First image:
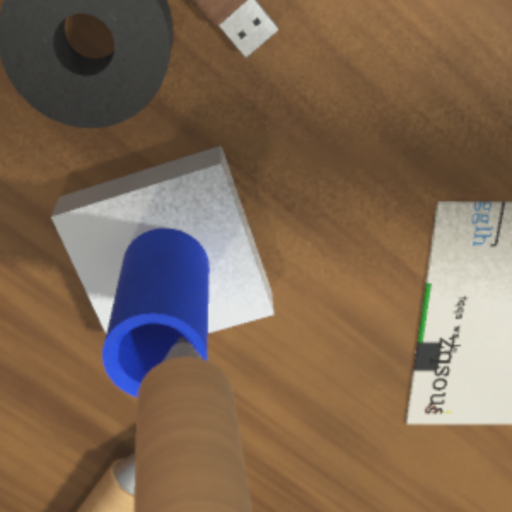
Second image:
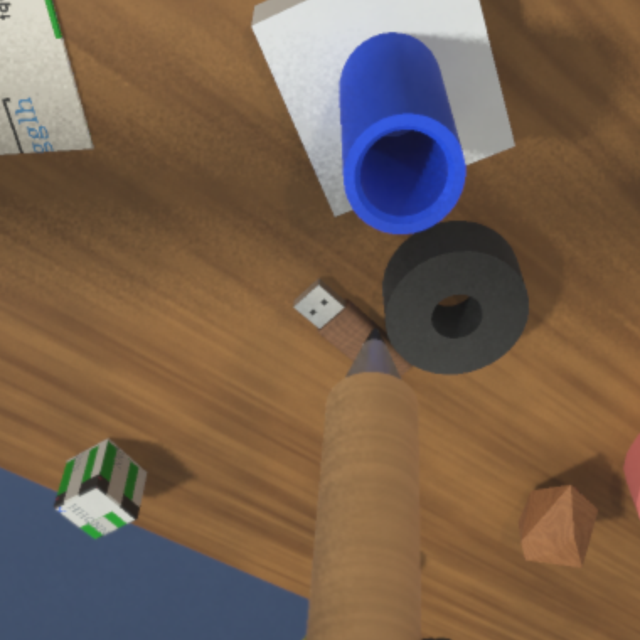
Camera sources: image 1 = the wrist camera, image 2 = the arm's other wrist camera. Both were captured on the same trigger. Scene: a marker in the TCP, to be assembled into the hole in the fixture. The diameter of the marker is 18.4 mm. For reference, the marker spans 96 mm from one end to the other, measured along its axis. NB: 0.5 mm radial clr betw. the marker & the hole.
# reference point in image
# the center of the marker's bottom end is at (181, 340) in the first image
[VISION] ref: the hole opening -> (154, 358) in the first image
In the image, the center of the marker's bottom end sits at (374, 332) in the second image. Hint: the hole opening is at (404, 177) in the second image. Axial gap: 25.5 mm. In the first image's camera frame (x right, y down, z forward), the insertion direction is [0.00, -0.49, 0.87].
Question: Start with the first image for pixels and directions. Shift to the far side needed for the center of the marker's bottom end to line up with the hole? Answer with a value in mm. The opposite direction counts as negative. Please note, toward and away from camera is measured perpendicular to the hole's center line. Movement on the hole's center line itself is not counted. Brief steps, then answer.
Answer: The first image: leading end at (181, 340), hole at (154, 358)
The second image: leading end at (374, 332), hole at (404, 177)
Let g be the gap along the axis, d the offset away from the first image's camera, and s the offset to the right in the first image
s ≈ 5.9 mm
In the first image it looks -4.4 mm out along the axis: 0.56 g + 0.83 d - 0.02 s = -4.4
In the second image it looks 29.3 mm out along the axis: 0.43 g - 0.87 d - 0.23 s = 29.3
Solving: g = 25.7 mm, d = -22.5 mm
So: 22.5
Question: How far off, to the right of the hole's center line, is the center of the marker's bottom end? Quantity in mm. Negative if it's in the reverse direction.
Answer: 5.9
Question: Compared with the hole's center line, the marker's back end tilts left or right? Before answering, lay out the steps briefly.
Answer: Leading end at (181, 340)
50 mm back along its center line: (191, 488)
If it were straight, that would be at (169, 506)
The difference has a component of 20.0 px right
At about 6.15 px/mm, that's 20.0 / 6.15 = 3.3 mm
Its back end leans asin(3.3 / 50) = 4° that way, so its leading end points left
So: right
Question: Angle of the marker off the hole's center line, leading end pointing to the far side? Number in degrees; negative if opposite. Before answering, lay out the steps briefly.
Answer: If it were straight, the marker would be seen about 33° from end-on
It's seen about 29° from end-on
Its back end leans 33 - 29 = 4° to the near side, so its leading end points to the far side
So: 4
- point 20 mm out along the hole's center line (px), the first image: (148, 406)
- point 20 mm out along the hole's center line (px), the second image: (411, 222)
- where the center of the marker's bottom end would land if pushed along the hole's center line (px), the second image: (369, 269)
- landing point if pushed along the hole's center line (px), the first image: (186, 283)
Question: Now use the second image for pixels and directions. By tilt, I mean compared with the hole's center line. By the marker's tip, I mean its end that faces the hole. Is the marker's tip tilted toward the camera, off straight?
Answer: Yes.
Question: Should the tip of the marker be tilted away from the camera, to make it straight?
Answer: Yes
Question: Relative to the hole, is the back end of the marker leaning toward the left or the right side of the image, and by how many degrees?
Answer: Toward the left side, 5 degrees
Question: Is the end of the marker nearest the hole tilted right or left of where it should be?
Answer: right
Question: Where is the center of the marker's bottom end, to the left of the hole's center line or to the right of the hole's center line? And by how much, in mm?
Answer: 10.2 mm left
